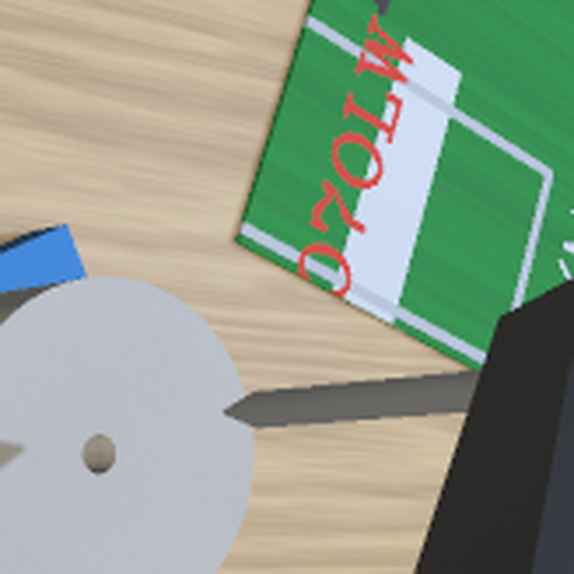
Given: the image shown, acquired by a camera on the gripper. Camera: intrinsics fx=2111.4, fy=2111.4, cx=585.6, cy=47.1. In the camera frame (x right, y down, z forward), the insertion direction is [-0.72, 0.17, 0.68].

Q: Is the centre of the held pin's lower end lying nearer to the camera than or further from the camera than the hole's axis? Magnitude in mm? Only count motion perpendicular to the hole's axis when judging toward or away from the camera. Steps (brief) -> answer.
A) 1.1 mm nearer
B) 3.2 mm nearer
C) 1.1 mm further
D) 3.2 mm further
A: Tip at [225, 412], hole at [99, 454]
Gap along the axis ≈ 14.3 mm
Pushed straight in, it lands at [128, 420]
Its miss has a component of 30.7 px further from the camera
Scale that way ≈ 9.67 px/mm
Offset = 30.7 / 9.67 = 3.2 mm
Answer: D
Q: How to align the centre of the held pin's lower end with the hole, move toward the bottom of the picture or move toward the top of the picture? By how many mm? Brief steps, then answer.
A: Tip at [225, 412], hole at [99, 454]
Gap along the axis ≈ 14.3 mm
Pushed straight in, it lands at [128, 420]
Its miss has a component of 31.2 px toward the top of the picture
Scale that way ≈ 11.45 px/mm
Offset = 31.2 / 11.45 = 2.7 mm
Answer: 2.7 mm down
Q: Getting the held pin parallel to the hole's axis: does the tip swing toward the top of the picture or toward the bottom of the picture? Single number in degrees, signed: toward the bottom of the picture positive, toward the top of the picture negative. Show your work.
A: Tip at [225, 412]
30 mm back along its center line: [464, 392]
If it were straight, that would be at [464, 392]
The difference has a component of 0.0 px toward the top of the picture
At about 13.5 px/mm, that's 0.0 / 13.5 = 0.0 mm
Its rear end leans asin(0.0 / 30) = 0° that way
Answer: 0
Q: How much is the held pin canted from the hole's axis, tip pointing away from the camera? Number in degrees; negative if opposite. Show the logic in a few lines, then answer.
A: If it were straight, the held pin would be seen about 36° from end-on
It's seen about 36° from end-on
Its rear end leans 36 - 36 = 0°
Answer: 0
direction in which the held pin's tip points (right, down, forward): [-0.72, 0.17, 0.68]
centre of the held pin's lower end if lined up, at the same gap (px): [195, 447]
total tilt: 0 degrees
